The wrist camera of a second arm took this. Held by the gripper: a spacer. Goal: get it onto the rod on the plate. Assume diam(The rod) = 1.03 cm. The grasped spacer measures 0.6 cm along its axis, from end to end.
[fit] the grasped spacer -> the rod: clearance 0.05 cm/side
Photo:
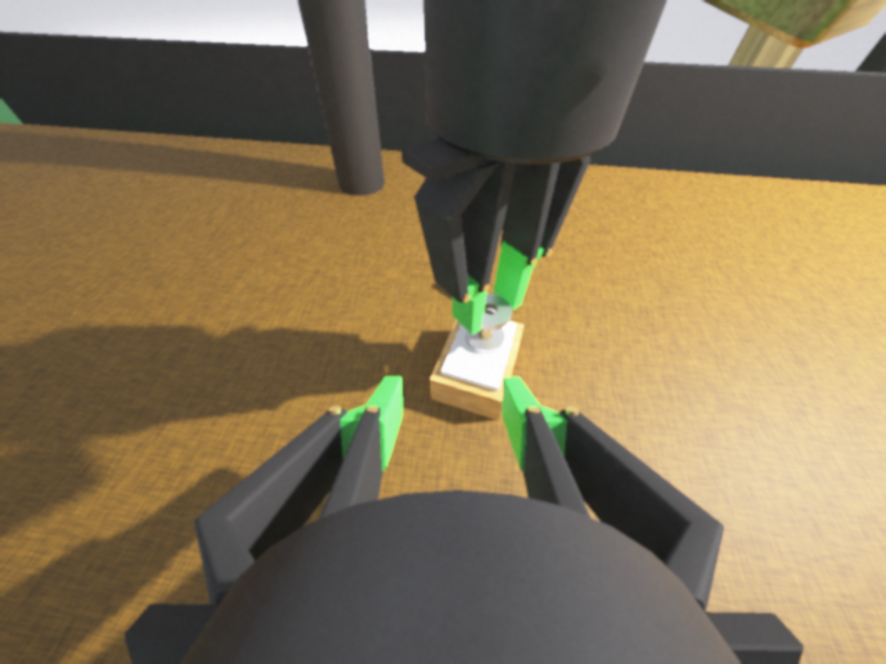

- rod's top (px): (488, 315)
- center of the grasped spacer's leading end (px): (489, 314)
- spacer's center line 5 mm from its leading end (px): (490, 309)
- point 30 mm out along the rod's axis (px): (493, 285)
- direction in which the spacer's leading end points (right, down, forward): [-0.01, 0.64, 0.77]
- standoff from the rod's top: 0.0013 m
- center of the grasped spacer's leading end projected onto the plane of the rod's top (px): (489, 315)
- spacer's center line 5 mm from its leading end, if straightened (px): (490, 309)
